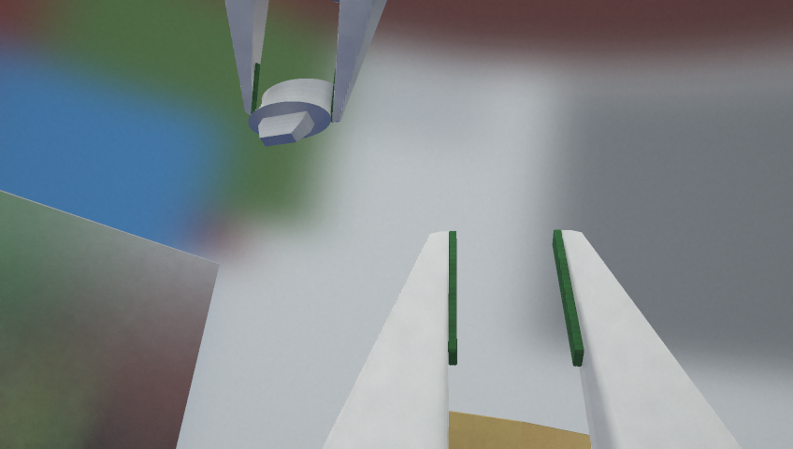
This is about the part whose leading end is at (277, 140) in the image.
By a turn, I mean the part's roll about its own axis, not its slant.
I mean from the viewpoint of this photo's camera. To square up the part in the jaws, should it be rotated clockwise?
yes
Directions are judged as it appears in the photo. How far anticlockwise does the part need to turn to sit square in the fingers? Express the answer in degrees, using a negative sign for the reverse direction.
-16.1
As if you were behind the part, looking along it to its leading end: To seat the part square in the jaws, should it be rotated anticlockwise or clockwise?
anticlockwise
